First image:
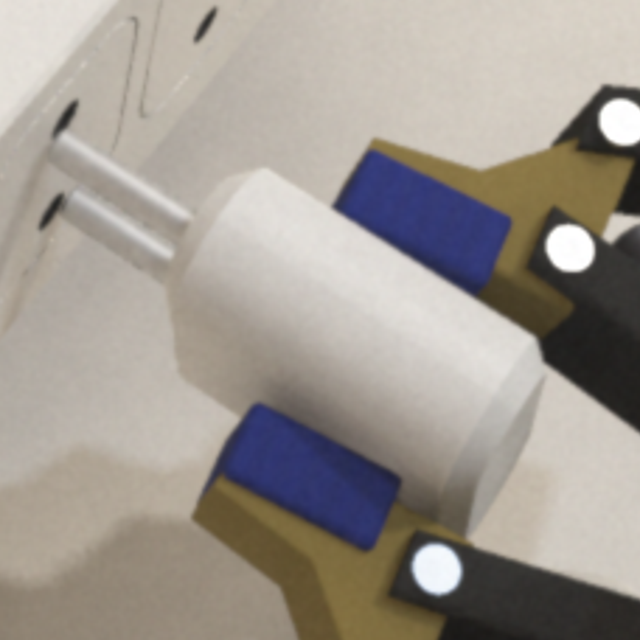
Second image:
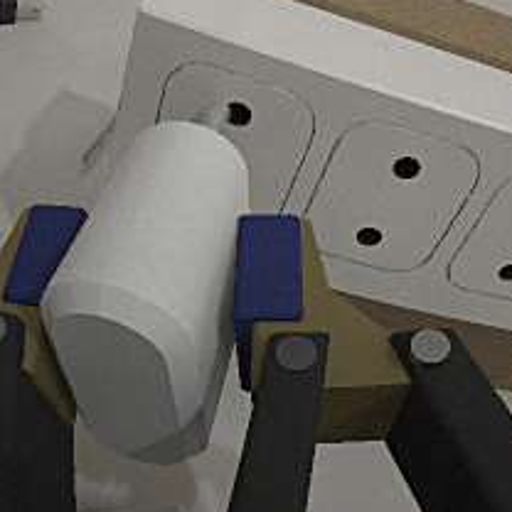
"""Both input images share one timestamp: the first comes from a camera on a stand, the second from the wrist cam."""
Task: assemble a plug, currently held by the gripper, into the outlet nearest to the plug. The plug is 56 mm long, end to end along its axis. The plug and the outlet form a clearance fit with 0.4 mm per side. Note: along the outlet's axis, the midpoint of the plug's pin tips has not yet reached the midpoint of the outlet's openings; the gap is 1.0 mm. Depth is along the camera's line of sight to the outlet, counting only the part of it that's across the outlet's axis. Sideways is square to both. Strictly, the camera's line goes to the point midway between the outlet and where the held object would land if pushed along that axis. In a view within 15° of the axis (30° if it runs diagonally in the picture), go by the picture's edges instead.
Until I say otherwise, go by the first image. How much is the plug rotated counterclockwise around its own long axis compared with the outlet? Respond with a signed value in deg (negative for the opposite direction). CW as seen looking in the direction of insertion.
16

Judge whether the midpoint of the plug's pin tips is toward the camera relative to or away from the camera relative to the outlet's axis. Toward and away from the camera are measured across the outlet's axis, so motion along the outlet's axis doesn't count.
toward

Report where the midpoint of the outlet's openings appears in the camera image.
(58, 166)

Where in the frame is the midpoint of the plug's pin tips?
(62, 172)

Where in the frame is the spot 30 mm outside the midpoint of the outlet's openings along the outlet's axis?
(287, 316)

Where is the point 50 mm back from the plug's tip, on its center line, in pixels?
(457, 429)

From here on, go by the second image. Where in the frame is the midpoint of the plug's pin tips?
(220, 152)

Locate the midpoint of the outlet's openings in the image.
(224, 153)

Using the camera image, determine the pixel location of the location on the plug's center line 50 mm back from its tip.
(136, 368)

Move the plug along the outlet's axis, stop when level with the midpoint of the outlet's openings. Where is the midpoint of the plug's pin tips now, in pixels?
(222, 149)

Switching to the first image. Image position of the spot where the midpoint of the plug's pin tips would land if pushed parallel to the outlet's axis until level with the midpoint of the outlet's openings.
(54, 167)
